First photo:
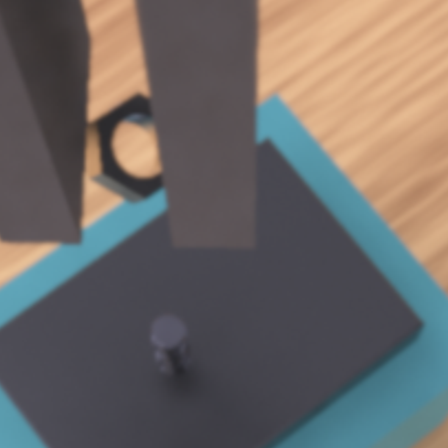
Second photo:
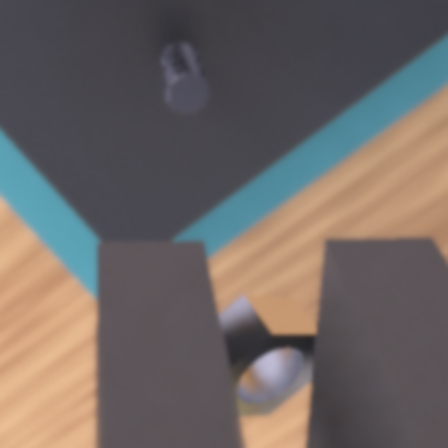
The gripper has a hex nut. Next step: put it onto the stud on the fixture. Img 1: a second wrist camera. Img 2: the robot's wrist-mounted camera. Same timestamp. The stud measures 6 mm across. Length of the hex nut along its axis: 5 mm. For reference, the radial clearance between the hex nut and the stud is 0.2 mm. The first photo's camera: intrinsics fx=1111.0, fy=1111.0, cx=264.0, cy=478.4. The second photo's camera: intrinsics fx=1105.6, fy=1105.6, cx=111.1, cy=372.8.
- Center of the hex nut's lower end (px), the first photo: (127, 152)
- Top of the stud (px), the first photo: (168, 330)
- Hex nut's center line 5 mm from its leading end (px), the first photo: (142, 146)
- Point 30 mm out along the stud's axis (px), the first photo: (153, 262)
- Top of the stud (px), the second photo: (188, 94)
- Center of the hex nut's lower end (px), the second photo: (241, 336)
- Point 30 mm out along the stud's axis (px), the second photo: (206, 172)
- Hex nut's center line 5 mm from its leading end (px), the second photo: (270, 375)
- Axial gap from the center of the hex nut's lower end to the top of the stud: 65.6 mm
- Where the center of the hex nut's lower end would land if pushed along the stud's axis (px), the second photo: (188, 106)
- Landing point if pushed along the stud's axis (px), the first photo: (168, 340)

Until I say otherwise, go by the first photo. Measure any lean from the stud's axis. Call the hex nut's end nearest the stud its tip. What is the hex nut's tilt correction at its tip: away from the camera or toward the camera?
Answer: The tip needs 23.3° toward the camera.

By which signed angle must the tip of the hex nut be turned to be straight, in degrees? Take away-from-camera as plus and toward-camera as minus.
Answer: -23.3°

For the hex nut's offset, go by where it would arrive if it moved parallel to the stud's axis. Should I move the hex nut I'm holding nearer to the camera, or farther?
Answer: I should move it farther.

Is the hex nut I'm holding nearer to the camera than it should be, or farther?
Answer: It's nearer than it should be.

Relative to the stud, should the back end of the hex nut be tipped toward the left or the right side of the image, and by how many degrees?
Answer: Toward the left side, 19.2 degrees

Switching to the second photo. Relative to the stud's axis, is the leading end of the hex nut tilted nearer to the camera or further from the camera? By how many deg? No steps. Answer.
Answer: 23.6° nearer

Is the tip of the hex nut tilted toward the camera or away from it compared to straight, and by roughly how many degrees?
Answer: Toward the camera, 23.6°

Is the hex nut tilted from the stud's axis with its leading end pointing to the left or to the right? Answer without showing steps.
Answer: Left

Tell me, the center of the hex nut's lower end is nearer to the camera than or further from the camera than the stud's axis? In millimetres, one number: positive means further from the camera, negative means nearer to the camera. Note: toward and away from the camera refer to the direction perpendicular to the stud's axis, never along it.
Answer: 1.6

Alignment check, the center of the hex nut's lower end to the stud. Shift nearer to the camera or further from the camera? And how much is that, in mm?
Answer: 1.6 mm nearer
